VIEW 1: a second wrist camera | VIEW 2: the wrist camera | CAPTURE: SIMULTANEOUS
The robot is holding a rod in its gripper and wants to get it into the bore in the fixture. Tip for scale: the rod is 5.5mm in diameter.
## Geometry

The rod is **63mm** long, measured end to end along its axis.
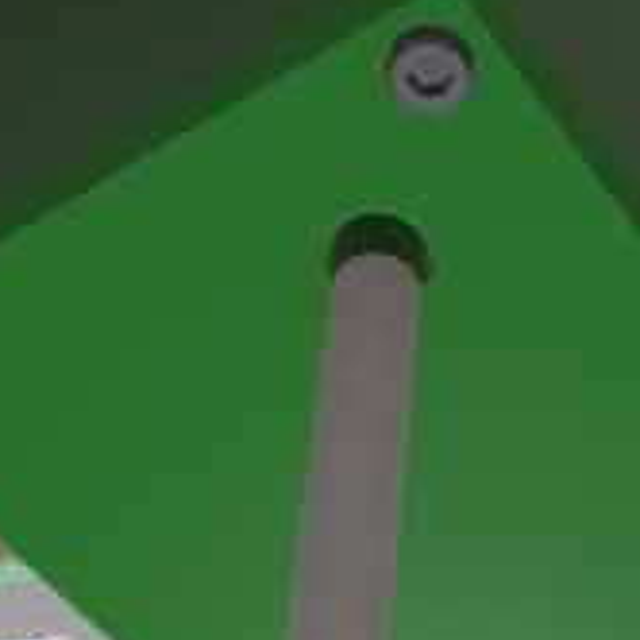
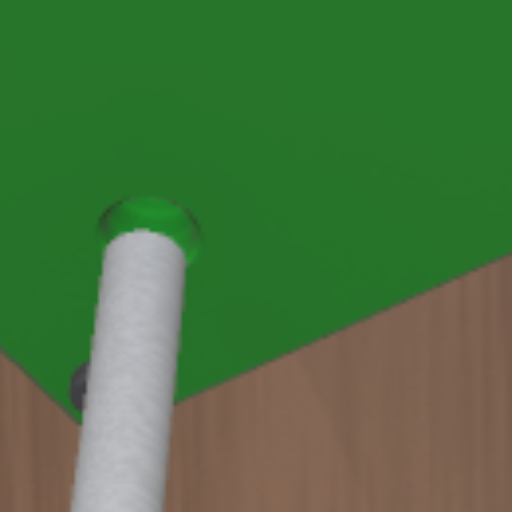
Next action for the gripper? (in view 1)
It's lined up and straight, so guide it straight in.
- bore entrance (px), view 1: (378, 256)
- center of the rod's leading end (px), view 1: (377, 285)
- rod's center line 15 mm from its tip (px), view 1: (359, 441)
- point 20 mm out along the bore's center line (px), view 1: (355, 464)
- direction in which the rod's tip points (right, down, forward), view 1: [0.00, -0.68, 0.73]
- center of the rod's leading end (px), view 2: (145, 258)
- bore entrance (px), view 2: (149, 237)
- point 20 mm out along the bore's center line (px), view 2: (124, 455)
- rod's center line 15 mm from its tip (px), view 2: (127, 422)
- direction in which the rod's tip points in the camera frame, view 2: [0.01, -0.75, 0.66]
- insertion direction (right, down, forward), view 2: [0.01, -0.75, 0.66]
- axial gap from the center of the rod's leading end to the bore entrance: 2.6 mm
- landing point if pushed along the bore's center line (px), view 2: (148, 232)
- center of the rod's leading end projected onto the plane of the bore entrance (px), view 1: (379, 261)
